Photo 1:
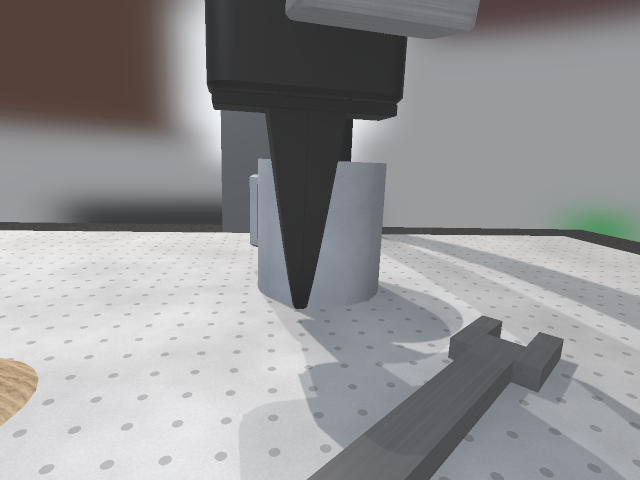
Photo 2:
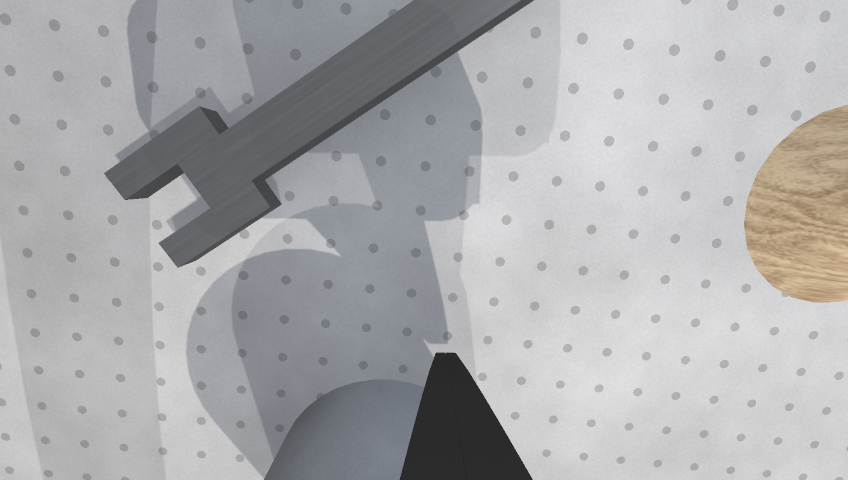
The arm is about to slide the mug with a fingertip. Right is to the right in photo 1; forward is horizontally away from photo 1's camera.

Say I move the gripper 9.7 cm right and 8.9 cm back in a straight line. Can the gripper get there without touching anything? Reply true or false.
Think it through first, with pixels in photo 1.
Path of the gripper's tip: (299, 307) to (573, 416)
Height above the table: 0.6 cm to 0.6 cm
After 8.7 cm, a finger hits the wrench at (458, 359).
Answer: false
